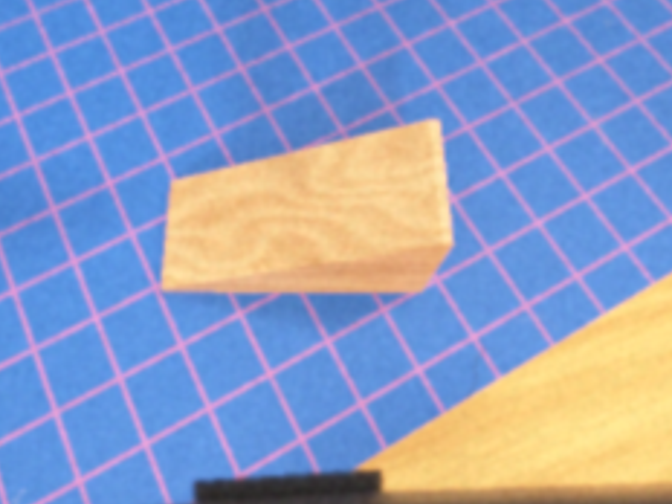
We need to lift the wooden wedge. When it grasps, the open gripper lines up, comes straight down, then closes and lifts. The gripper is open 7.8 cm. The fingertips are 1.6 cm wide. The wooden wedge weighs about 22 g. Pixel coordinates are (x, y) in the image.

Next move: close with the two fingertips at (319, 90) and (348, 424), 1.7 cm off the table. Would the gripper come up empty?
No
